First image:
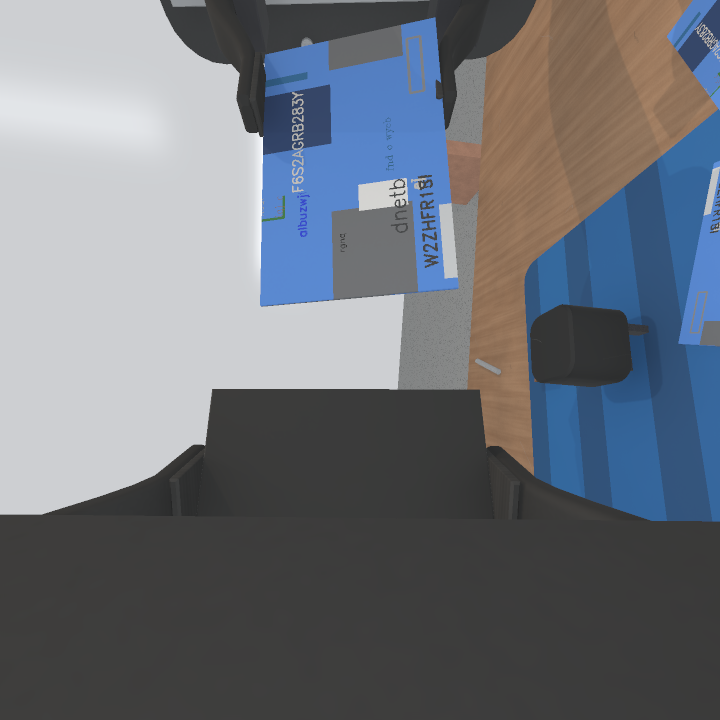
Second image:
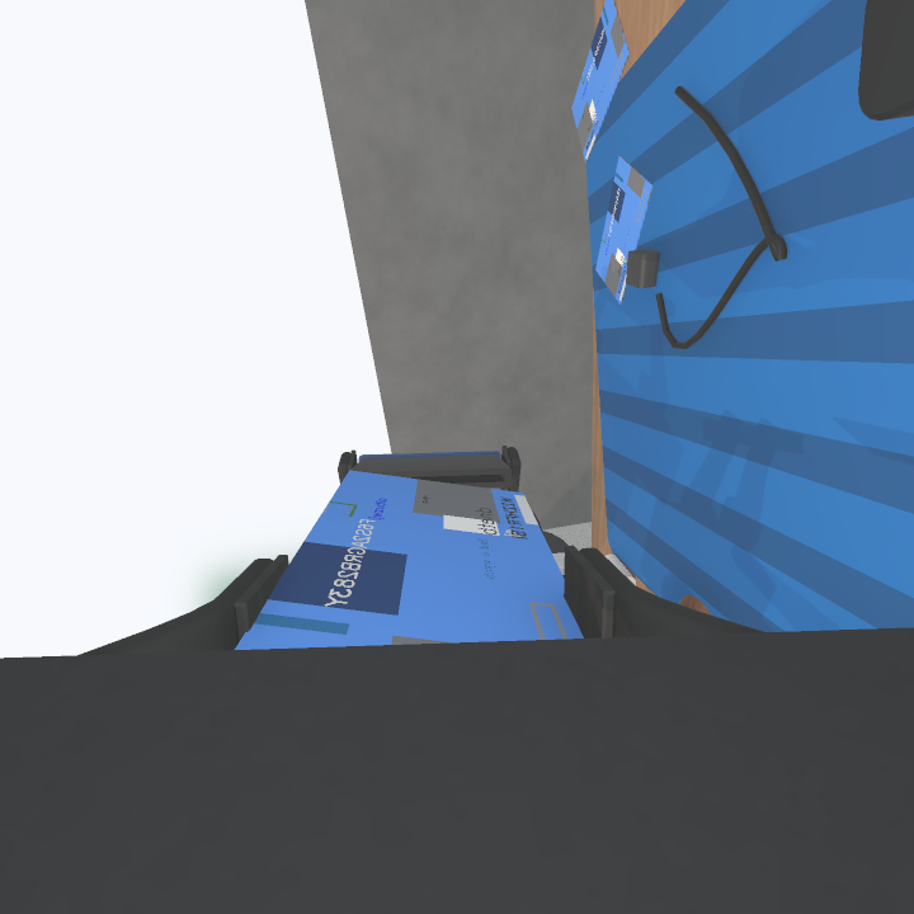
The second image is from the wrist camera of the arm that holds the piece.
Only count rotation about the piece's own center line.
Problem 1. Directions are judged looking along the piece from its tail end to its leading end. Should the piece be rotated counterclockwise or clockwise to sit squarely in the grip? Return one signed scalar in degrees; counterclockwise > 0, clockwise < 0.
+9

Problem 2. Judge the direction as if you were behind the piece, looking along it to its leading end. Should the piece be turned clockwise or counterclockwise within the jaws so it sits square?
counterclockwise
